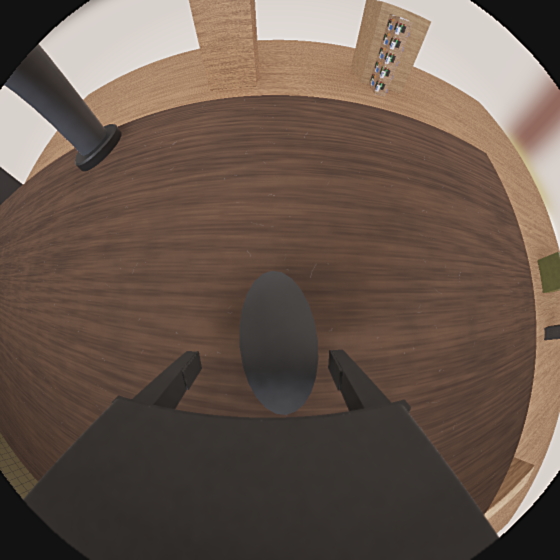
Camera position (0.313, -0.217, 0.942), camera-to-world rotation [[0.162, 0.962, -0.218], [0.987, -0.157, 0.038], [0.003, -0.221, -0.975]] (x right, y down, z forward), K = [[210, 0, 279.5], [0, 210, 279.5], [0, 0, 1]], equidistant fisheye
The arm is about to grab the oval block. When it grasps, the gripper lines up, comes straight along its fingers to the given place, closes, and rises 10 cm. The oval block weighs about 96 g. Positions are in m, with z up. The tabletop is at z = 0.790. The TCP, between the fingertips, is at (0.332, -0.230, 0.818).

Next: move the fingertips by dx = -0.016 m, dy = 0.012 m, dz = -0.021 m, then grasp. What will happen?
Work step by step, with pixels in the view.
Open fingertips: (224, 331) and (334, 329)
Their height above the table: 0.007 m
Way in: clear.
The fingers overlap it by 0.040 m from their tips.
Width at the pads: 0.040 m
Once gripped, the pads press on it head-on.
Weight: about 96 g
Center of mass: (278, 342)
The pads can hold that.
Answer: It's held firmly, and lifts cleanly.
